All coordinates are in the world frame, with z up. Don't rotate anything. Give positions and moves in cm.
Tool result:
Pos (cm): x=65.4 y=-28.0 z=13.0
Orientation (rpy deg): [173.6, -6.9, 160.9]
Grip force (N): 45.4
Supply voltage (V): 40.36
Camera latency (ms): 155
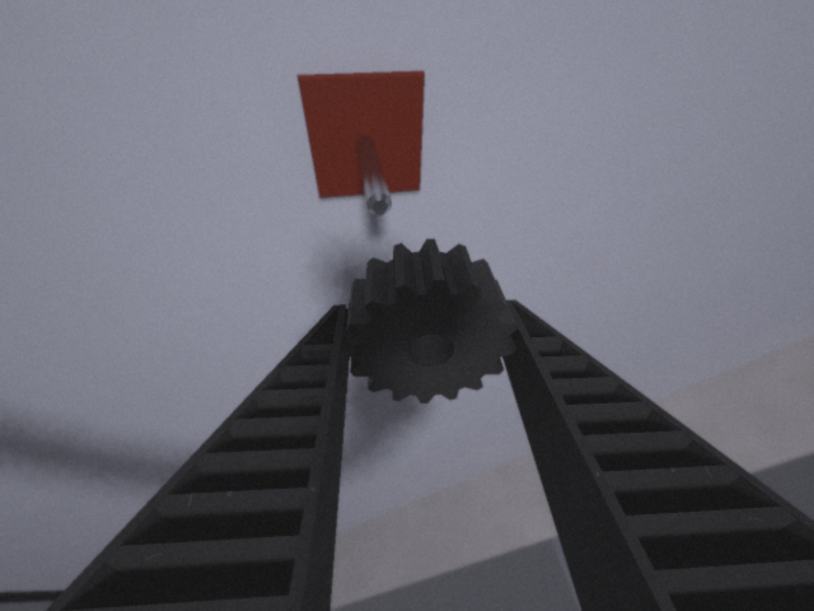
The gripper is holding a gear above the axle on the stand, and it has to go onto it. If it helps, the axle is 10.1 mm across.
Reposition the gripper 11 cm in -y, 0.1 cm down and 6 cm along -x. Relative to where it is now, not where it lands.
x=-6.0 y=-11.0 z=-0.1
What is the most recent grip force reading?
45.4 N
